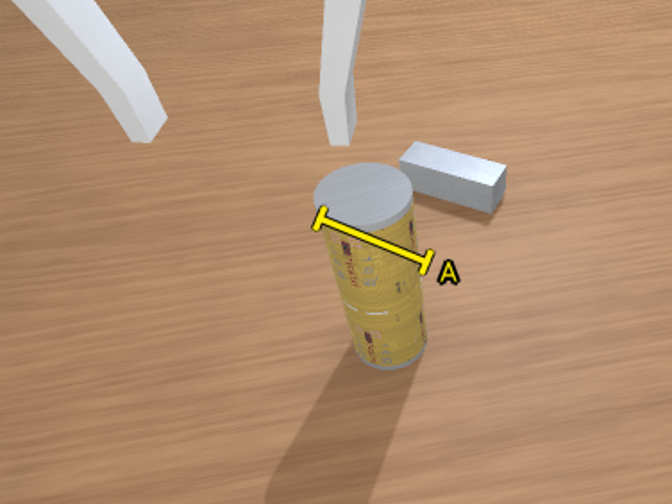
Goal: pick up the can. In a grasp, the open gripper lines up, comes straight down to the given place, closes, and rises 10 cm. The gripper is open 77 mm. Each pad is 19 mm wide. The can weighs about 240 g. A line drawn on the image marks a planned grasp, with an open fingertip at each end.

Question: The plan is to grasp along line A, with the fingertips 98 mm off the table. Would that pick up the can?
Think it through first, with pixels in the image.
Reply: Open fingertips: [319, 218] and [426, 262]
Way in: clear.
The fingers overlap it by 36 mm from their tips.
Width at the pads: 52 mm
Once gripped, the pads press on it head-on.
Weight: about 240 g
Center of mass: [379, 277], 1 mm horizontally from the middle of where it's gripped
The pads can hold that.
Answer: Yes
